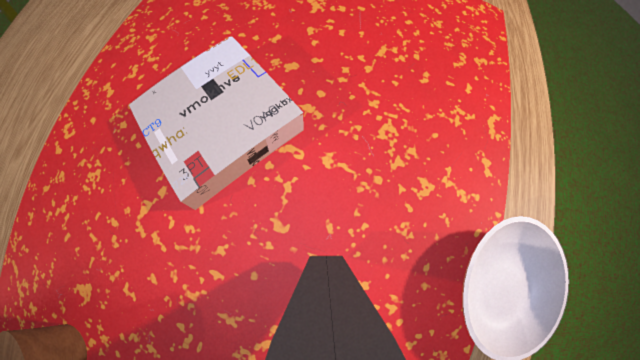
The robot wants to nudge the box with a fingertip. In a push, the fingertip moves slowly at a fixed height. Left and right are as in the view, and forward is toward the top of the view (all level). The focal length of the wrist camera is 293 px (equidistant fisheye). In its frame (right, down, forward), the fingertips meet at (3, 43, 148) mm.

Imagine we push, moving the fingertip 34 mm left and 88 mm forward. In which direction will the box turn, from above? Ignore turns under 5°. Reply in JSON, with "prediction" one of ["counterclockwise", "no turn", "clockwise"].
{"prediction": "counterclockwise"}

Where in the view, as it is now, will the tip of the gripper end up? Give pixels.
(268, 110)

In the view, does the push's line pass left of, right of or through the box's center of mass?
Right of it
